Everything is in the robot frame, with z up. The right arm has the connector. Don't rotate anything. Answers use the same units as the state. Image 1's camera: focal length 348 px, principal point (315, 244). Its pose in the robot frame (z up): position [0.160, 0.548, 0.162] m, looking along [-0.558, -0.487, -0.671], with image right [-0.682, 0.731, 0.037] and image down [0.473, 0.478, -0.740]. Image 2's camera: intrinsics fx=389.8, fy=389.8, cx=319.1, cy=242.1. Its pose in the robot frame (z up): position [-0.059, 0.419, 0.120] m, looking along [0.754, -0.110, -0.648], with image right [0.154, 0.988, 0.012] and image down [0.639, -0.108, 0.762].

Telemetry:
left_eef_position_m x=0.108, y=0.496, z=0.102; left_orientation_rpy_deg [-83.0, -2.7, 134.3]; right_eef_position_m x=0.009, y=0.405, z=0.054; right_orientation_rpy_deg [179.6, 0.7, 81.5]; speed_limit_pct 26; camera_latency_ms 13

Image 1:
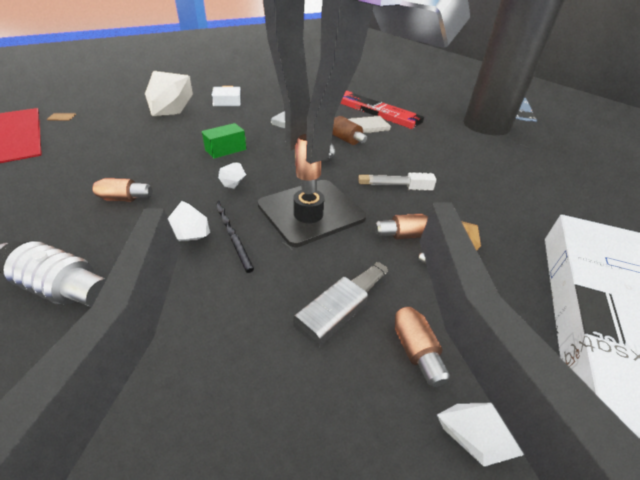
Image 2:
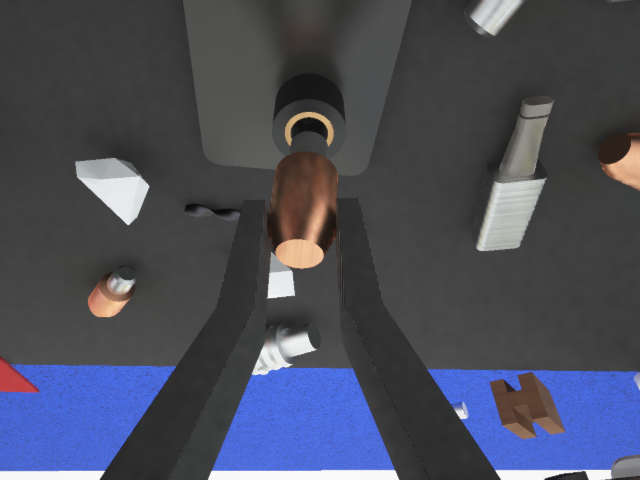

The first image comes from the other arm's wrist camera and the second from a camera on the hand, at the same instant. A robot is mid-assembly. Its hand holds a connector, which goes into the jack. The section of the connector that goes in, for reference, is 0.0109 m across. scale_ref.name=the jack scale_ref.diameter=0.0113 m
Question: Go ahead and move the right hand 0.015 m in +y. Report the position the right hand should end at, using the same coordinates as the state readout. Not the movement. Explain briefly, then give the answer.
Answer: Now at x=0.009, y=0.405, z=0.054
Move by x=0.000, y=0.015, z=0.000
x: 0.009 + 0.000 = 0.009
y: 0.405 + 0.015 = 0.420
z: 0.054 + 0.000 = 0.054
=> x=0.009, y=0.420, z=0.054

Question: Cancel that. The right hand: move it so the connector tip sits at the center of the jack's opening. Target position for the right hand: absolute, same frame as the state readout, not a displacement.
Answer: x=0.009, y=0.405, z=0.049
